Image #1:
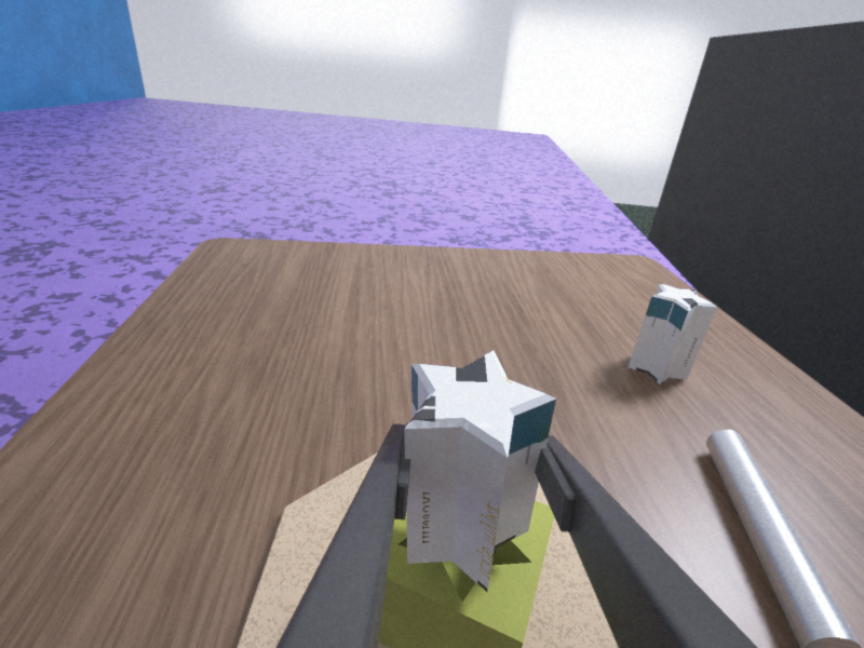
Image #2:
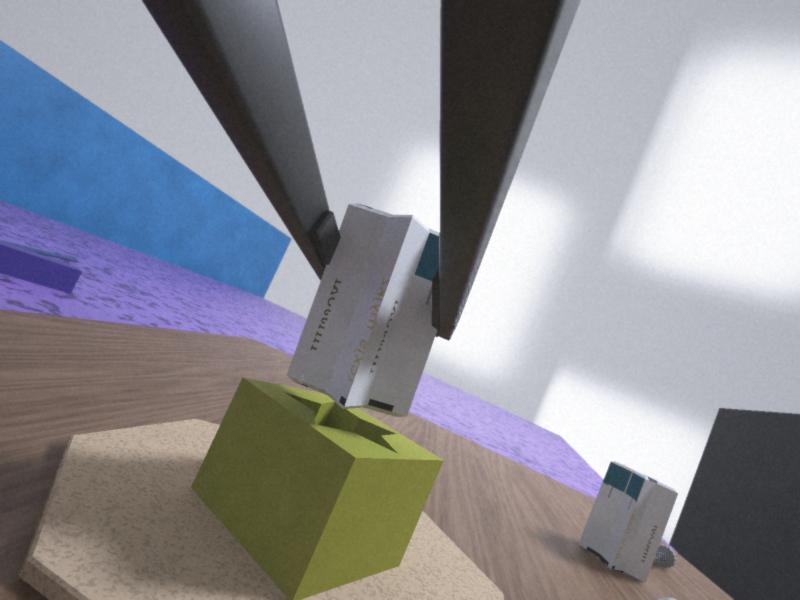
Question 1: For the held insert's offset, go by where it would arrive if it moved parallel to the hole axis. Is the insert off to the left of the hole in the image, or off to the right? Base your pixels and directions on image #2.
It's off to the left.

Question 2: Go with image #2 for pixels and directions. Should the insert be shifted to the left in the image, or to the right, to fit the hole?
It should be shifted to the right.

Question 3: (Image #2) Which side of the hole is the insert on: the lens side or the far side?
the lens side

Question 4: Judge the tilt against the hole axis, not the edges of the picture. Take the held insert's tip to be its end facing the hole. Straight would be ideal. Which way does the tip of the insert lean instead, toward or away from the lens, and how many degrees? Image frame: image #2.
Away from the lens, 3°

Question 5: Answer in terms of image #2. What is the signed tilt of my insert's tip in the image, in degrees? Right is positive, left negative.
4°

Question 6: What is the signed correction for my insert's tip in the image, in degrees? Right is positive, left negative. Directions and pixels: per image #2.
-4°

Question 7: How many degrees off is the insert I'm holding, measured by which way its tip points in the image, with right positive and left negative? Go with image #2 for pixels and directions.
4°
